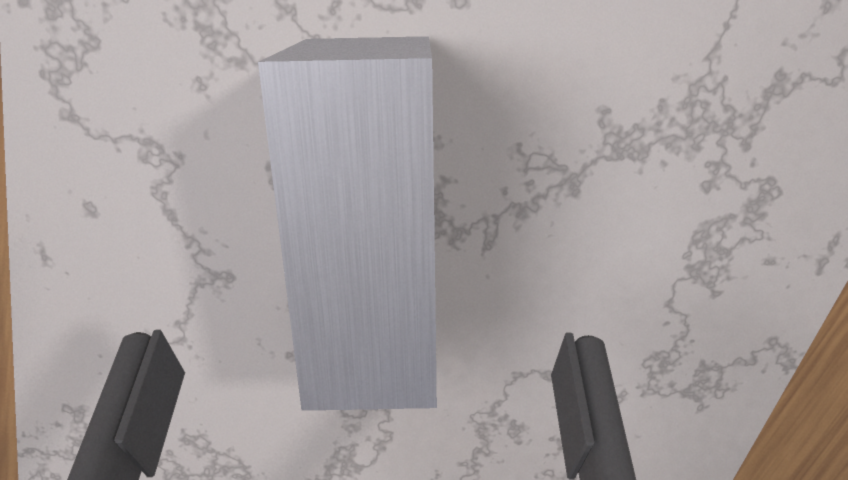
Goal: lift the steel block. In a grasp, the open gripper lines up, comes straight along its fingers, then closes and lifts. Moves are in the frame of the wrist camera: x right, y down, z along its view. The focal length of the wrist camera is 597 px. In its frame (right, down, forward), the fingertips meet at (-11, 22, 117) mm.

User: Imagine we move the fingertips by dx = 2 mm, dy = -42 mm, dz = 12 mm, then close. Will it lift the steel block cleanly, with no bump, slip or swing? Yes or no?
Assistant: Yes

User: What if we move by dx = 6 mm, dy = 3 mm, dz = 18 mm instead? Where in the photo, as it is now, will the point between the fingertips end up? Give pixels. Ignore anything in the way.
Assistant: (402, 350)

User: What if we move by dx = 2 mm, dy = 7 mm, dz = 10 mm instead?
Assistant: (378, 376)

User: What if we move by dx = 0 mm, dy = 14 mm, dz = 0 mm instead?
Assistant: (364, 424)

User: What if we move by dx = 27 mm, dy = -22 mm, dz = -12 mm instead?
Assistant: (511, 240)

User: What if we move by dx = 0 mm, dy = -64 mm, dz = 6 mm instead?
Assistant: (369, 34)

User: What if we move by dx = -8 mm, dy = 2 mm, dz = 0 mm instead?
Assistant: (323, 364)
